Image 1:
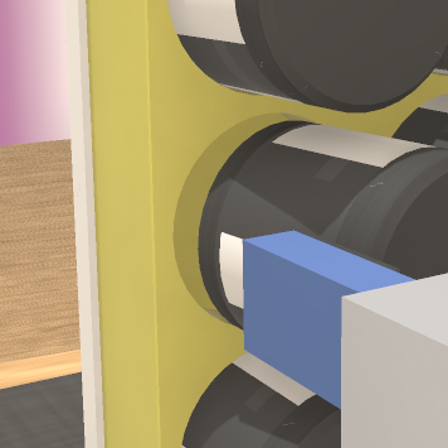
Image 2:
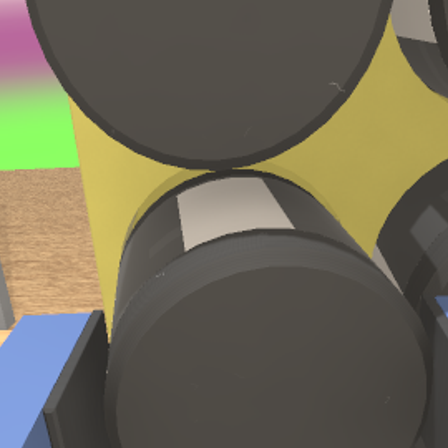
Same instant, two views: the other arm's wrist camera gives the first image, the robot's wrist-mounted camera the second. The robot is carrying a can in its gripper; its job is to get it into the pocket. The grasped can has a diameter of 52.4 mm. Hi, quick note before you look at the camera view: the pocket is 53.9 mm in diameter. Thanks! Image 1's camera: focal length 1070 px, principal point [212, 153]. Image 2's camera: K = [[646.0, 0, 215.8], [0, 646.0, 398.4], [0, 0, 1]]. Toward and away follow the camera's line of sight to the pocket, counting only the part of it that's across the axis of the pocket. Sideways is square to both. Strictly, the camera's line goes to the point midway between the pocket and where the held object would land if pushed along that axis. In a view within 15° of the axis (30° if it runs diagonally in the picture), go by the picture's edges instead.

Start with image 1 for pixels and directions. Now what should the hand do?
Swing the can's rear end 3° toward the bottom of the picture and 7° to the near side, pivoting on its leading end. Then push it straight in.
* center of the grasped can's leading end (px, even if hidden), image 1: [280, 226]
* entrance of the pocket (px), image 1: [270, 221]
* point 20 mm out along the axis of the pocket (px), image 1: [317, 240]
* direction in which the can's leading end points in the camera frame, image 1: [-0.60, -0.16, 0.78]
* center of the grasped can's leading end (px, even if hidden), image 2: [233, 286]
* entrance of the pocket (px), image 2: [234, 278]
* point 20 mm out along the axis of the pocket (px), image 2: [232, 312]
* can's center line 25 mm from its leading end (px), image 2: [247, 332]
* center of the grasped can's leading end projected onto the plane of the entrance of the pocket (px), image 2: [234, 278]
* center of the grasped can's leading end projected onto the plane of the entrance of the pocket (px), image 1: [270, 222]
